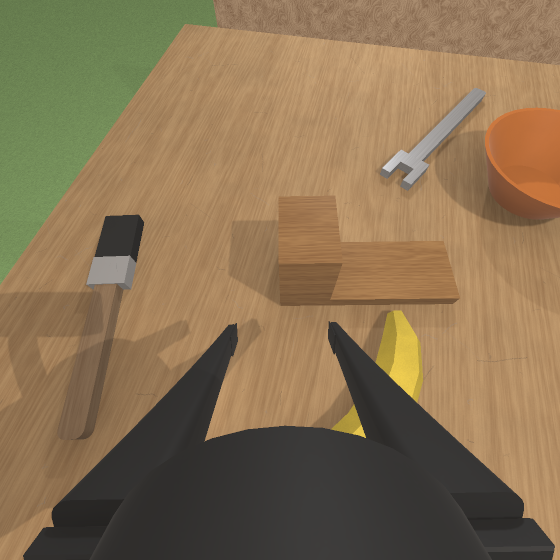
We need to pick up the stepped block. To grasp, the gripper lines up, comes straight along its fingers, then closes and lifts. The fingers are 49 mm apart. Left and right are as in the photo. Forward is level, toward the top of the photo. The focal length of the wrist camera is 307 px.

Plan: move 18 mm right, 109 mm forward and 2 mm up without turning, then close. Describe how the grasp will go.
The fingers miss it, and close on air.

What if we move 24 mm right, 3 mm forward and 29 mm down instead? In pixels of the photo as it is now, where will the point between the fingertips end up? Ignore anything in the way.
(320, 340)

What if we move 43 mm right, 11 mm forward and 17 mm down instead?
(354, 321)

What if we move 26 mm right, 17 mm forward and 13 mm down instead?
(326, 310)

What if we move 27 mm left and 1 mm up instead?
(232, 330)

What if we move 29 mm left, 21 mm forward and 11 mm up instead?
(227, 287)

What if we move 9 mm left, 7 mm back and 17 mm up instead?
(264, 334)

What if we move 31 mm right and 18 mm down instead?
(334, 339)
